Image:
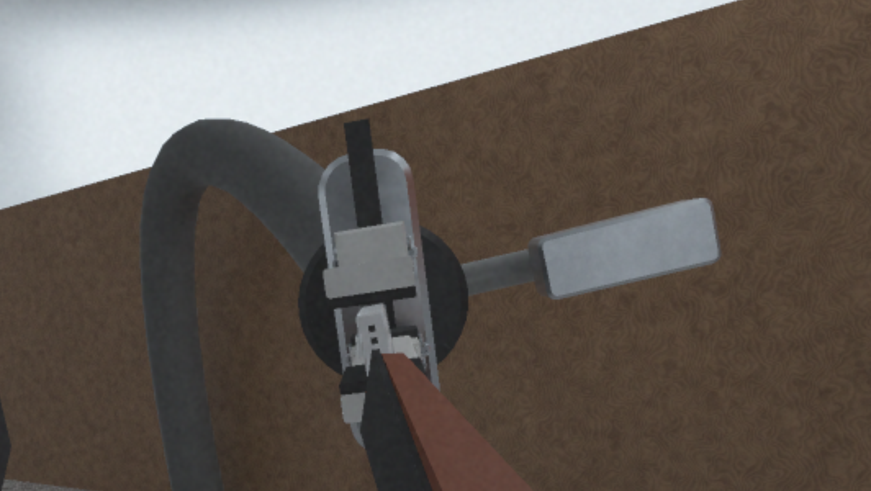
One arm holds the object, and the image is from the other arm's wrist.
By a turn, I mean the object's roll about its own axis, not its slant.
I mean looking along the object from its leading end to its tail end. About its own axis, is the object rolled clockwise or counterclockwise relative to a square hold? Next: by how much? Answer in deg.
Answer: Counterclockwise, 4 degrees
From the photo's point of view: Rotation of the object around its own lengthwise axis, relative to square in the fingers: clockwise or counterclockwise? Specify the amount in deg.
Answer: Counterclockwise, 4 degrees
